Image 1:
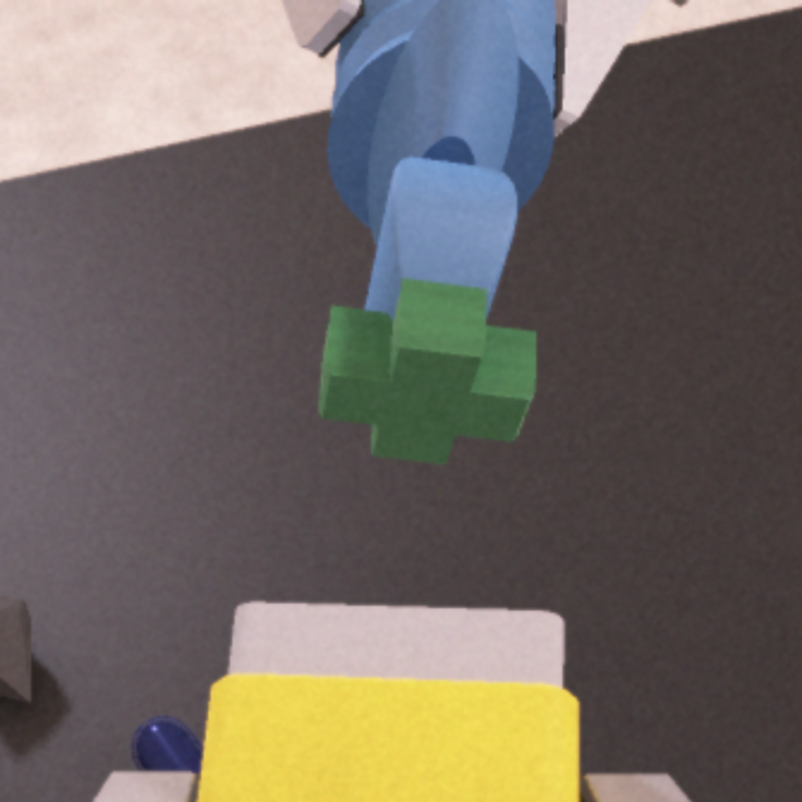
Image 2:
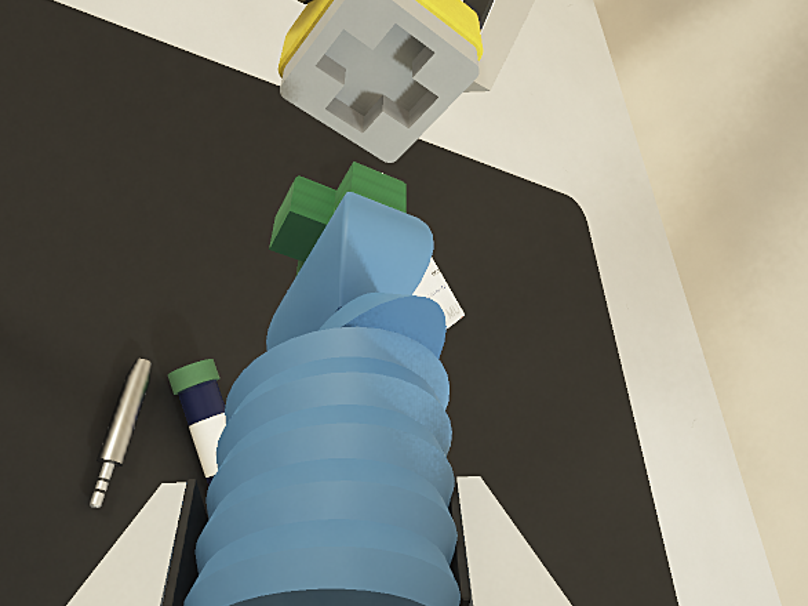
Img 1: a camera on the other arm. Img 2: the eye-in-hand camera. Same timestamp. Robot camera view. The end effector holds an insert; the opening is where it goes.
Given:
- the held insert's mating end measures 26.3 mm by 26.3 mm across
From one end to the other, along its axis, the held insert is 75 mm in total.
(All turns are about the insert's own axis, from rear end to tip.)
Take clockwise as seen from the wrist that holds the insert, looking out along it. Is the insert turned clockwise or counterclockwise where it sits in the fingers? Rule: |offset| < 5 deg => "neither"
clockwise
